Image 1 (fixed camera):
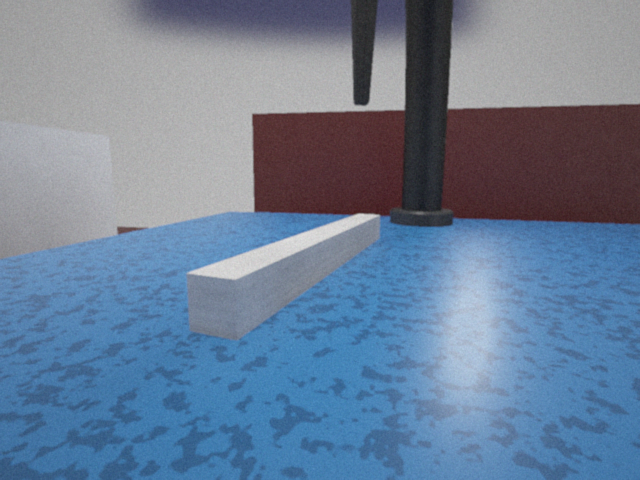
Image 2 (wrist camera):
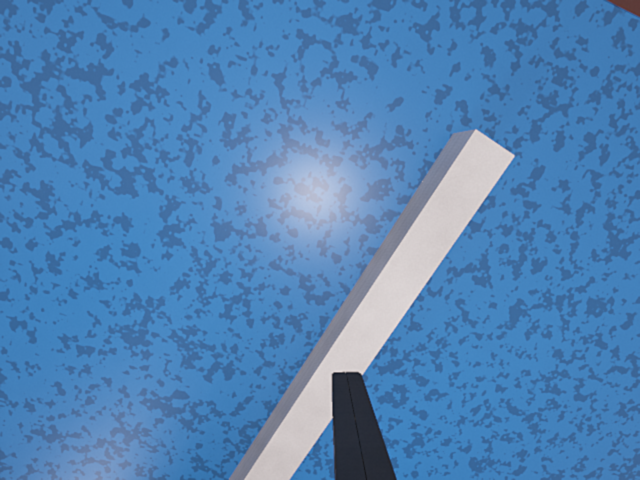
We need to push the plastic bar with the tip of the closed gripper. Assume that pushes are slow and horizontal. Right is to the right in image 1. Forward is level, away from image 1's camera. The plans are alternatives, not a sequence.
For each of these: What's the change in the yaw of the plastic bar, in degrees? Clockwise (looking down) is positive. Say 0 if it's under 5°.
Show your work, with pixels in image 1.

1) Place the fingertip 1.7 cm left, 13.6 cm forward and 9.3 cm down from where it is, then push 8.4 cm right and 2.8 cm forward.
Center of mass: (325, 248)
Path: (326, 228) to (403, 225)
Looking along the push, its line passes 8.5 cm left of the center of mass.
Pushing on the left turns it clockwise.
Answer: 14

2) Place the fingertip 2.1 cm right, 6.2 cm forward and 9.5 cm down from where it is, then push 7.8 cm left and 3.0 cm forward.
Center of mass: (325, 248)
Path: (374, 244) to (282, 237)
Looking along the push, its line passes 3.0 cm right of the center of mass.
Pushing on the right turns it counterclockwise.
Answer: -29

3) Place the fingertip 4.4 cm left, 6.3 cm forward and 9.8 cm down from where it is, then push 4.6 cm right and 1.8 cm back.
Center of mass: (325, 248)
Path: (294, 246) to (353, 251)
Looking along the push, its line passes 0.8 cm left of the center of mass.
Pushing on the left turns it clockwise.
Answer: 16

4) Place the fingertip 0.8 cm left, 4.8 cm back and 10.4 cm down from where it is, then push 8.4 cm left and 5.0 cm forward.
Center of mass: (325, 248)
Path: (350, 299) to (214, 272)
Looking along the push, its line passes 7.4 cm left of the center of mass.
Pushing on the left turns it clockwise.
Answer: 26

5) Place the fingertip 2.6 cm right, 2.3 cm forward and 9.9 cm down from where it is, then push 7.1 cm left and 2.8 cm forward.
Center of mass: (325, 248)
Path: (389, 260) to (291, 251)
Looking along the push, its line passes 0.5 cm left of the center of mass.
Pushing on the left turns it clockwise.
Answer: 18
